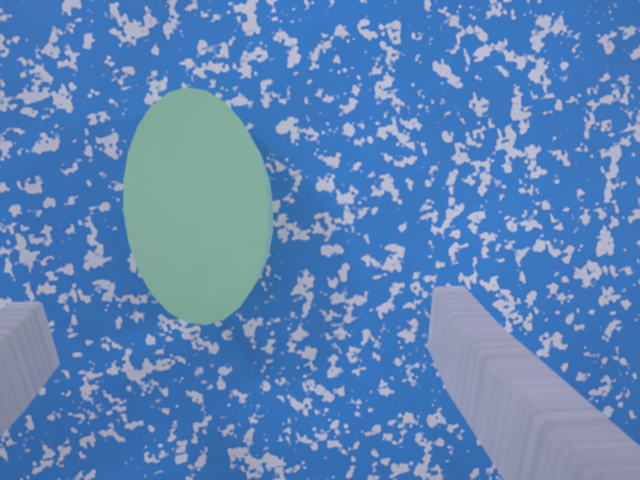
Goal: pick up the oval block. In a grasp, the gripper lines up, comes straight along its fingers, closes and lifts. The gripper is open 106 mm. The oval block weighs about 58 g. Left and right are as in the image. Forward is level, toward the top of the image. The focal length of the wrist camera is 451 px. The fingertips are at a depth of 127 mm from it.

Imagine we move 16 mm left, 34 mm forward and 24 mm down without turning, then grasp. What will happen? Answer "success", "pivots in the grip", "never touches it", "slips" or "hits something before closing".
success

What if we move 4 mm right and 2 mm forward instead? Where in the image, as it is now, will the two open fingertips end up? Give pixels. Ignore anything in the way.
(66, 328) and (445, 313)
